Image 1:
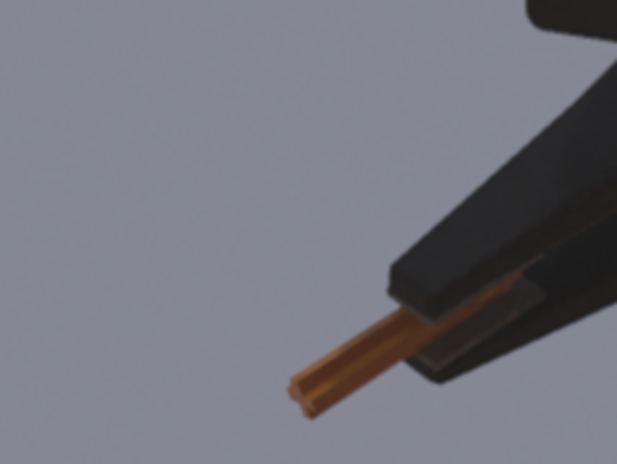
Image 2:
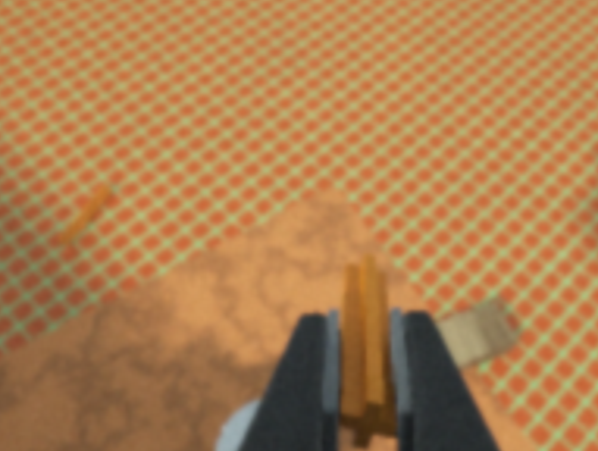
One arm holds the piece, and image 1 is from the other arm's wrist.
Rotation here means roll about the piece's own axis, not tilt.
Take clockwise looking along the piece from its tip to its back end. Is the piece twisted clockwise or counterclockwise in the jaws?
counterclockwise
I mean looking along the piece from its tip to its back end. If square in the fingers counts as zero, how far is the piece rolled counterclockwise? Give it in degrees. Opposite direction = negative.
17
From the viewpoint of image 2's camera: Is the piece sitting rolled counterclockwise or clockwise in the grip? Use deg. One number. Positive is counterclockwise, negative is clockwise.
-17
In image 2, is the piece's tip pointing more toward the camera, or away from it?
away
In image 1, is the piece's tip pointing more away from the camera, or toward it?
toward
